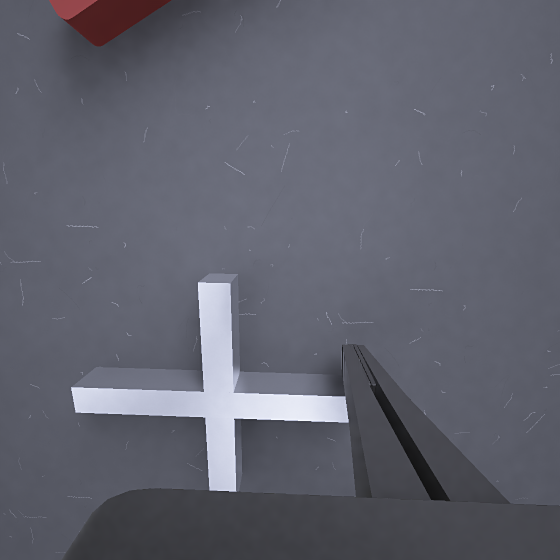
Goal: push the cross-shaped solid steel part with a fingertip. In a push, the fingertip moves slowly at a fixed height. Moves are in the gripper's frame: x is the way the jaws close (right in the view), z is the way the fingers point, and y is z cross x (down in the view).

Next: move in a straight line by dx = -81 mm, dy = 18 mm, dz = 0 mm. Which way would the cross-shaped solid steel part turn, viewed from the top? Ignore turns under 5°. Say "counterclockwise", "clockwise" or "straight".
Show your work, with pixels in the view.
The push goes from (351, 352) to (192, 380).
In the view, it goes mostly left.
The center of mass is at (223, 393).
The push's line passes above the center of mass.
Pushing left, above the center of mass, turns it counterclockwise.
Answer: counterclockwise
